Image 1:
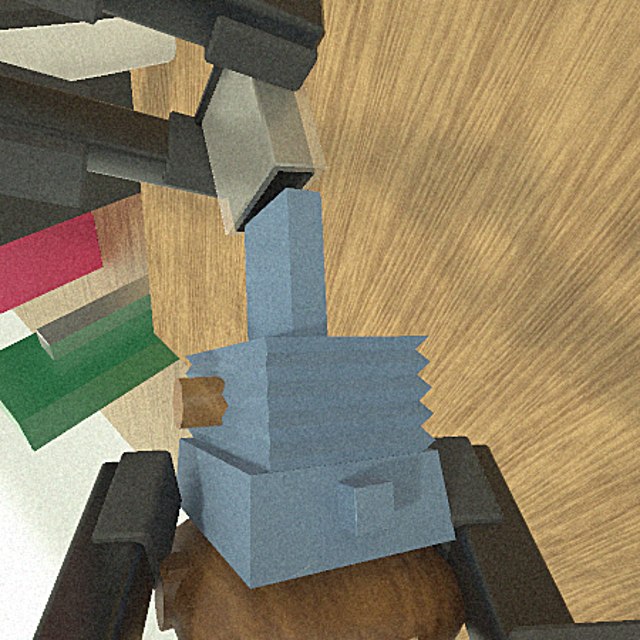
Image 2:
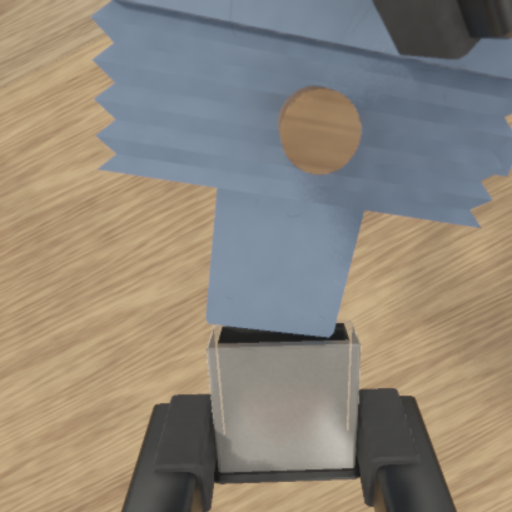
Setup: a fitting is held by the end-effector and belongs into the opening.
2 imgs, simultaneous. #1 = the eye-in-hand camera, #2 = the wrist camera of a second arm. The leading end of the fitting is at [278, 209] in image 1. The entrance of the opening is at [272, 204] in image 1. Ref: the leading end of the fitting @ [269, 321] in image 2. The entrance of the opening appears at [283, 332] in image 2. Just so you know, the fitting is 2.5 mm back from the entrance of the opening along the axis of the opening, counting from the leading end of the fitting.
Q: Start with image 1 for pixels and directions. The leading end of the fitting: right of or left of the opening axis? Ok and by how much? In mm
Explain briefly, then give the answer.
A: Tip at [278, 209], opening at [272, 204]
Gap along the axis ≈ 2.5 mm
Pushed straight in, it lands at [276, 198]
Its miss has a component of 5.6 px right
Scale that way ≈ 5.05 px/mm
Offset = 5.6 / 5.05 = 1.1 mm
Final answer: Right, 1.1 mm
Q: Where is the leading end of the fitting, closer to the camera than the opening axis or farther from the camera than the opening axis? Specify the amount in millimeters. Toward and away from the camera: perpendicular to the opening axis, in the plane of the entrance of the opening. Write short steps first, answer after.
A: Image 1: tip at [278, 209], opening at [272, 204]
Image 2: tip at [269, 321], opening at [283, 332]
Let g be the gap along the axis, d the offset away from image 1's camera, and s the offset to the right in image 1
s ≈ 1.1 mm
In image 1 it looks 1.2 mm out along the axis: 0.9 g + 0.44 d = 1.2
In image 2 it looks -2.5 mm across the axis (right is positive): 0.87 d - 0.49 s = -2.5
Solving: g = 2.4 mm, d = -2.3 mm
Final answer: Closer, 2.3 mm
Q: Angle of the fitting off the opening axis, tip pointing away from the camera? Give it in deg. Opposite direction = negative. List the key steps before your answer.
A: If it were straight, the fitting would be seen about 65° from end-on
It's seen about 71° from end-on
Its back end leans 71 - 65 = 6° farther from the camera, so its tip points closer to the camera
Final answer: -6
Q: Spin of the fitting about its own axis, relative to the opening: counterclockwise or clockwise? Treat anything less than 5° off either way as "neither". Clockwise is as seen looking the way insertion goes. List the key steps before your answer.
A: Across its tip, its midline runs from [263, 208] to [293, 211]
Matched to the opening, that would run from [264, 208] to [293, 211]
So it's rolled about 2° counterclockwise
Final answer: neither
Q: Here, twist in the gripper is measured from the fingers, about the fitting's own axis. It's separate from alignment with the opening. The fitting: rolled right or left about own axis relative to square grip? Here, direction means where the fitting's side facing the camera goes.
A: Right
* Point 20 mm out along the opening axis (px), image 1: [294, 299]
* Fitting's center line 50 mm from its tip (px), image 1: [289, 472]
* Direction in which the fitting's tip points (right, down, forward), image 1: [-0.04, -0.99, 0.09]
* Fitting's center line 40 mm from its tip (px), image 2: [309, 85]
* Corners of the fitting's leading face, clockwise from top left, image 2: [212, 306], [324, 319], [328, 337], [208, 323]
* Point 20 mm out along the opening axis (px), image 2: [280, 227]
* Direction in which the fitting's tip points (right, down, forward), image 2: [-0.17, 0.87, 0.46]
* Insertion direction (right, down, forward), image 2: [0.02, 0.93, 0.37]
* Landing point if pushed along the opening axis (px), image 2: [270, 333]
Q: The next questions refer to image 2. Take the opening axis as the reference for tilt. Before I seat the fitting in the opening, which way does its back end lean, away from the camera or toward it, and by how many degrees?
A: Toward the camera, by 7 degrees.
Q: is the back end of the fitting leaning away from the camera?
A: no
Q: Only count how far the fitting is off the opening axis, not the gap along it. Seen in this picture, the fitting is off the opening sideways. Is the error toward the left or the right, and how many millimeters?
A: Toward the left, 2.5 mm
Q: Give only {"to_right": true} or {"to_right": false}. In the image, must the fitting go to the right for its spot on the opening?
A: {"to_right": true}
